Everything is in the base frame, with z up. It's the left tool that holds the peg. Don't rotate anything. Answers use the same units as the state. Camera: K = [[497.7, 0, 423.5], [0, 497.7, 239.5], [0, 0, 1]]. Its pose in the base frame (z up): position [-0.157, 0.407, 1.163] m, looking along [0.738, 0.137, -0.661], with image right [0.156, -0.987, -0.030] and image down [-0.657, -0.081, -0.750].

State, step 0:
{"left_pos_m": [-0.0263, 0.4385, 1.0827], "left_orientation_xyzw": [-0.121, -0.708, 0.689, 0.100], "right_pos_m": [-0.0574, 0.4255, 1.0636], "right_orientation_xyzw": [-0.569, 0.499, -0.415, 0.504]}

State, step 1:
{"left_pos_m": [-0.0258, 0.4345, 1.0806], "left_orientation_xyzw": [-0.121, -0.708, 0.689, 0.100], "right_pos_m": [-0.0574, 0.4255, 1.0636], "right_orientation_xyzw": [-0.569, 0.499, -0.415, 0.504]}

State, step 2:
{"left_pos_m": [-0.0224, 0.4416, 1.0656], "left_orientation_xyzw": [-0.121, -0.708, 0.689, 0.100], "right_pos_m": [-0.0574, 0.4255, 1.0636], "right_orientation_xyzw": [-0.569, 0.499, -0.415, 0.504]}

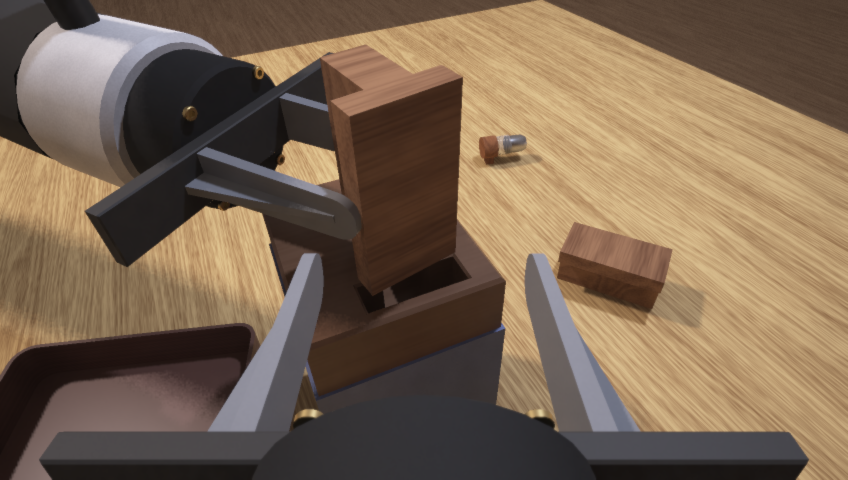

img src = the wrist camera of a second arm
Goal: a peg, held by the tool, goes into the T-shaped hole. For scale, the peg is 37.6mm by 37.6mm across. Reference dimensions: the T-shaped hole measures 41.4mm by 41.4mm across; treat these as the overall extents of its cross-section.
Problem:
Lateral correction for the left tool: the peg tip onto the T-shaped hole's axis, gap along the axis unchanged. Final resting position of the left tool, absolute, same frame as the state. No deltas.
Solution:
[-0.0220, 0.4377, 1.0656]

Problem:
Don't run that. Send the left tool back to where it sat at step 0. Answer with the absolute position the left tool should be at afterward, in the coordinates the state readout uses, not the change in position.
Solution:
[-0.0263, 0.4385, 1.0827]
